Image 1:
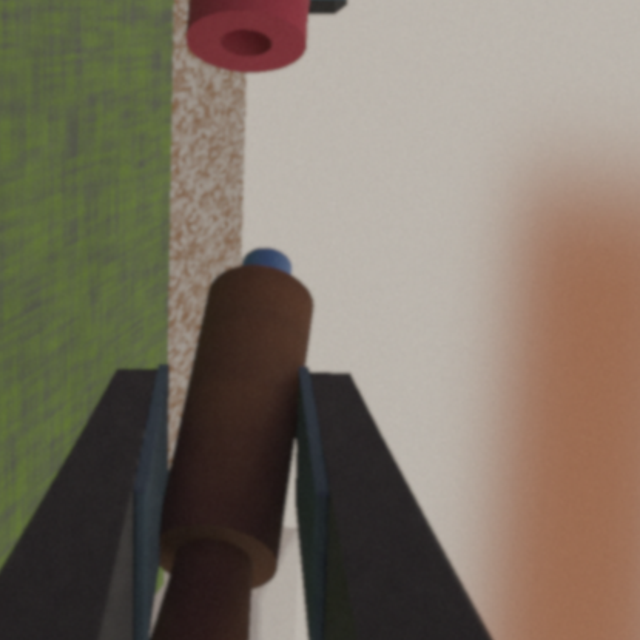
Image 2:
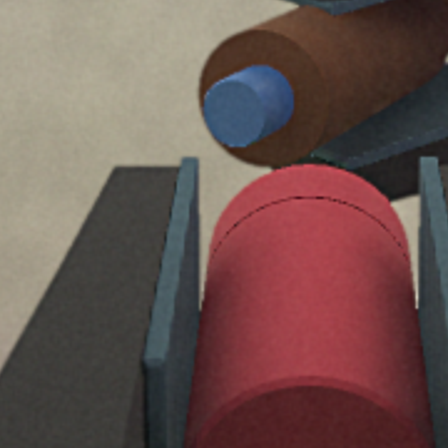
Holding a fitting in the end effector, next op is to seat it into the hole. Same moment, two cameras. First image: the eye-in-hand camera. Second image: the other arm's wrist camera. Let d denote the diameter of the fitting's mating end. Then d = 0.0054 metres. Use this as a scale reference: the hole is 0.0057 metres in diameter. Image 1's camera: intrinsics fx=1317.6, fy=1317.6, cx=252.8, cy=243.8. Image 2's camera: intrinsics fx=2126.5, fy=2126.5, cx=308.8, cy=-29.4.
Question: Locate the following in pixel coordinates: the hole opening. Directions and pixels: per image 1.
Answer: [246, 43]

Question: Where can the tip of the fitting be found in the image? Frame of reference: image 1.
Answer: [267, 264]

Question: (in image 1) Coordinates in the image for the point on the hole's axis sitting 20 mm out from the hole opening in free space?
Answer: [235, 210]

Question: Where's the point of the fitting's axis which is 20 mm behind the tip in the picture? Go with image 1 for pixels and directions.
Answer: [240, 414]

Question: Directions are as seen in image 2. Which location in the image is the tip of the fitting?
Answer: [234, 113]

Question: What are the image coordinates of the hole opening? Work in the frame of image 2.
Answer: [309, 260]

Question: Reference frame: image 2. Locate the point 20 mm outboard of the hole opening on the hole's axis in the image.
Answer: [309, 167]

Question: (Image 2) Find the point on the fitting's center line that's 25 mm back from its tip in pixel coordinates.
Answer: [351, 53]

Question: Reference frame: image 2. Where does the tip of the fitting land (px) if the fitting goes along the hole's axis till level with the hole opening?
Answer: [221, 216]

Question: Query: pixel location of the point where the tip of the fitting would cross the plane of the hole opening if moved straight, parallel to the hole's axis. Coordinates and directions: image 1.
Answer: [278, 69]

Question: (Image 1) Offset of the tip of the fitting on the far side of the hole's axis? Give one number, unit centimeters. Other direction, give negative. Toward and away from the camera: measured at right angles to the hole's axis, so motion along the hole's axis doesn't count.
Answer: +0.5

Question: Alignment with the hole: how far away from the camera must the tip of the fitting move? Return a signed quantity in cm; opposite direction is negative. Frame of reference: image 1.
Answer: -0.5

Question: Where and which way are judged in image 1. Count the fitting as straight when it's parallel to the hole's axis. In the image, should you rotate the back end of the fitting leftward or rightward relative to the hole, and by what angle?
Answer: Rightward, 5.5°

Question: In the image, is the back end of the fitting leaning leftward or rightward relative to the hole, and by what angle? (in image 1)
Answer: Leftward, 5.5°

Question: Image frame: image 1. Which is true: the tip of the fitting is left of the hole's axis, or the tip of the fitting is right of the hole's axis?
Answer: right

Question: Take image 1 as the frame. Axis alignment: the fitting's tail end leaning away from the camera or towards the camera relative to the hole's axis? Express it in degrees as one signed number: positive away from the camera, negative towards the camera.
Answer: -21.9
